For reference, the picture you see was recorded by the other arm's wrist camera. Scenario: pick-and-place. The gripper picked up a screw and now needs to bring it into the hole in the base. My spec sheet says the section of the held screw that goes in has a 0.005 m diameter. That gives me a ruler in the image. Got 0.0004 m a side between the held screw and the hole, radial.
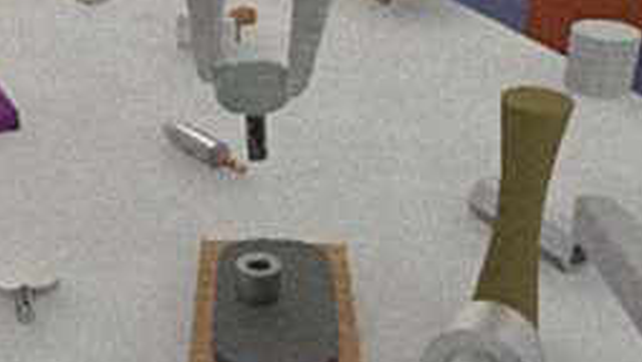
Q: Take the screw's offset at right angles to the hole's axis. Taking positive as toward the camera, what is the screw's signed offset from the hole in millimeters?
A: +3.5 mm

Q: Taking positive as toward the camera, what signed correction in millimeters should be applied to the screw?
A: -3.5 mm

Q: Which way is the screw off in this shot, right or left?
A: It's off to the left.

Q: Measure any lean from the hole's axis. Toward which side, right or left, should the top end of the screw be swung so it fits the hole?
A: right
